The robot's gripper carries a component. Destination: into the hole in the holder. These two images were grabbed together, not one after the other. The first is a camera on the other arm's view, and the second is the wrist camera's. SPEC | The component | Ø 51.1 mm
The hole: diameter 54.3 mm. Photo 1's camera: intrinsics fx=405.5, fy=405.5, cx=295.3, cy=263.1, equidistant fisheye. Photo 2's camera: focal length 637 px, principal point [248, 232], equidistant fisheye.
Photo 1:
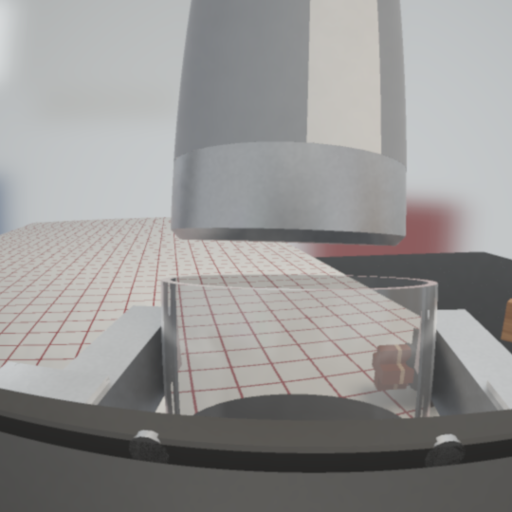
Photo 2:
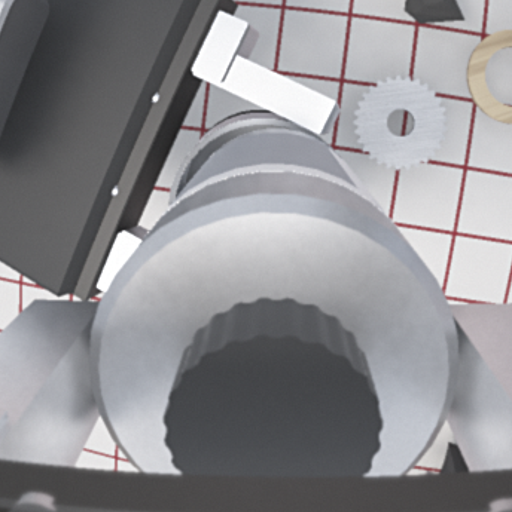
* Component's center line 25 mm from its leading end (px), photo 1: [291, 131]
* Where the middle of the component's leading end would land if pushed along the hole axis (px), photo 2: [274, 209]
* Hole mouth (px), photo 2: [262, 213]
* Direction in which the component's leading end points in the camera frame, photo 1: [-0.03, 1.00, 0.05]
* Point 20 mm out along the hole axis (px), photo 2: [264, 228]
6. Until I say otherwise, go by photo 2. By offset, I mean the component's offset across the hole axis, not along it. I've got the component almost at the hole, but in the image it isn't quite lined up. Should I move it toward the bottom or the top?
bottom
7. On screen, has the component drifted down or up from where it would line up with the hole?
Up
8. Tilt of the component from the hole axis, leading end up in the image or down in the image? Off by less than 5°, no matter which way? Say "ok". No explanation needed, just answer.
ok
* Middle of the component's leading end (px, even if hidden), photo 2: [275, 214]
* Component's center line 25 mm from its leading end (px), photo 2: [275, 235]
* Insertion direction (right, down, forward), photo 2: [0.00, -0.24, 0.97]
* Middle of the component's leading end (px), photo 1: [287, 242]
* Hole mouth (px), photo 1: [299, 279]
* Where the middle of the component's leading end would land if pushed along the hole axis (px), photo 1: [287, 278]
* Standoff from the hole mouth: 8.1 mm
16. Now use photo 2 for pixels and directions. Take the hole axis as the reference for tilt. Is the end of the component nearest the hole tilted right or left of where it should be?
right
